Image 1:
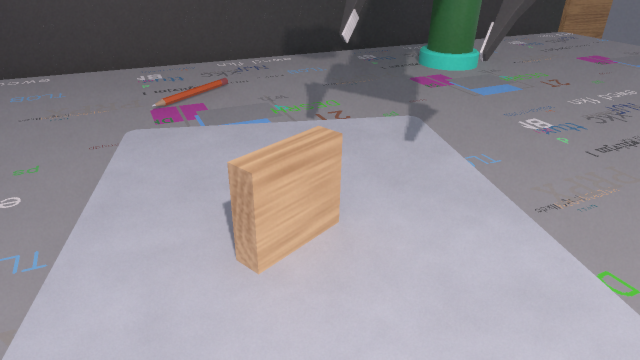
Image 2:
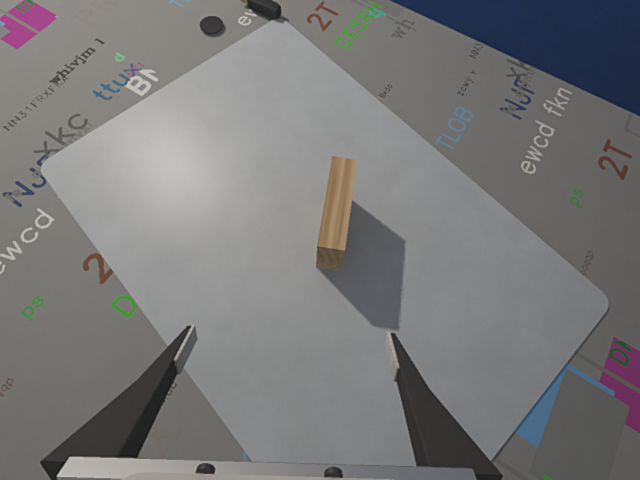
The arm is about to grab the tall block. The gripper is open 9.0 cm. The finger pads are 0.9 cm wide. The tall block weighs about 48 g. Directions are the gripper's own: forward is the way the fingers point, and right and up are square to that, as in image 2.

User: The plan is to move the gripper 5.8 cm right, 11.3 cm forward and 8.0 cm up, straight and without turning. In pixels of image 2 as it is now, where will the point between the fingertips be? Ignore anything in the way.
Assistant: (390, 130)

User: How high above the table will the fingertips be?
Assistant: 8.0 cm

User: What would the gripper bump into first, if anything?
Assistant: Nothing
